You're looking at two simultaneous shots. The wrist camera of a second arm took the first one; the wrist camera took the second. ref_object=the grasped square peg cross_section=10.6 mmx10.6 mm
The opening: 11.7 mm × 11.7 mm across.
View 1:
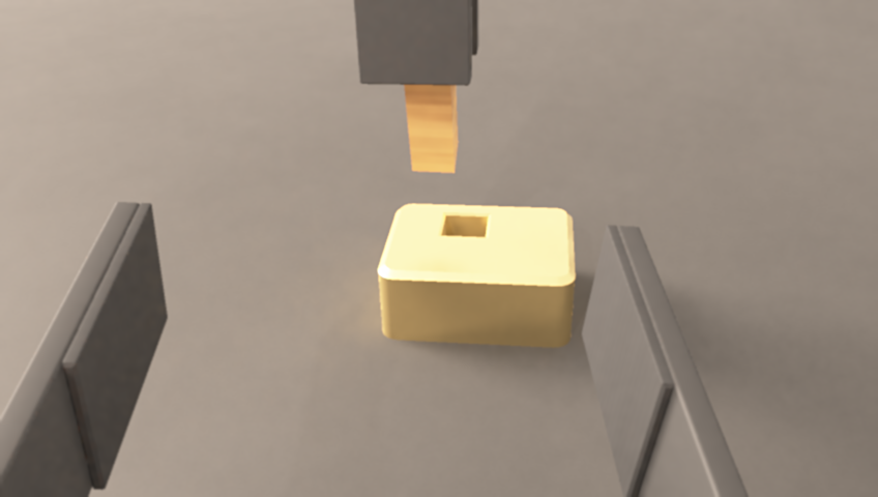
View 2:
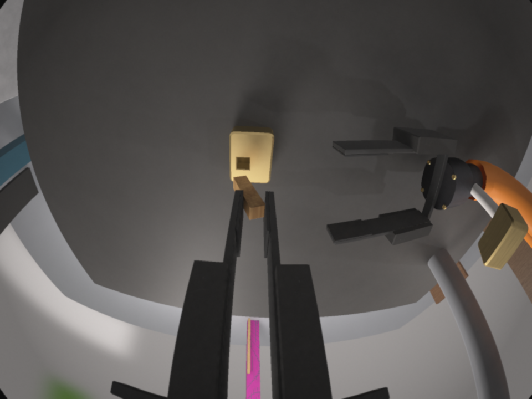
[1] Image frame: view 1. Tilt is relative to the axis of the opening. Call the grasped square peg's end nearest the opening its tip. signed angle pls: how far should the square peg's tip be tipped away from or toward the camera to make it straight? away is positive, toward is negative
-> -21°
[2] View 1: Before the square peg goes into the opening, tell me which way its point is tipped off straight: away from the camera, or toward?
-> Away
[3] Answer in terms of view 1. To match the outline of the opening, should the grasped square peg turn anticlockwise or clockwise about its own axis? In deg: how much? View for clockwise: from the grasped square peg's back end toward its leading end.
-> 0°
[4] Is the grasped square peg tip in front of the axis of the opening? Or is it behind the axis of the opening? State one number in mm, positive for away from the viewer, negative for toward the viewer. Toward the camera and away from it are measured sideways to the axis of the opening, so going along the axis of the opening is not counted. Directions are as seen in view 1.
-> 2.2
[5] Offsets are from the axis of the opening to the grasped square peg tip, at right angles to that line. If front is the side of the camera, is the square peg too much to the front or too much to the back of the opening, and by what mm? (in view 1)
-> Too much to the back, 2.2 mm.
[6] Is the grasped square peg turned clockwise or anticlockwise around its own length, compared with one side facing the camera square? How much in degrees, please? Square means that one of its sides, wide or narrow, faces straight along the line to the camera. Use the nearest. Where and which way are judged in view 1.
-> Clockwise, 9°
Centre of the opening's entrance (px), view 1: [465, 224]
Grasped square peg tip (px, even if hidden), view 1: [435, 158]
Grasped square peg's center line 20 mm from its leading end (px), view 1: [431, 99]
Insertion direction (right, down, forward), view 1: [0.02, 0.86, 0.52]
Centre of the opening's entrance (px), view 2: [243, 163]
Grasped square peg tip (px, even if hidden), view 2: [239, 181]
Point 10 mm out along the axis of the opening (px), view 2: [242, 168]
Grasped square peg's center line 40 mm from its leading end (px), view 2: [256, 210]
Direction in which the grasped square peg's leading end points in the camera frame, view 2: [-0.39, -0.54, 0.75]
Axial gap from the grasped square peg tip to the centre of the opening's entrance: 18.4 mm
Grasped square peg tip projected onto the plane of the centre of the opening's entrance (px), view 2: [241, 171]
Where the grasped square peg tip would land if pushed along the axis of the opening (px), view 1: [437, 221]
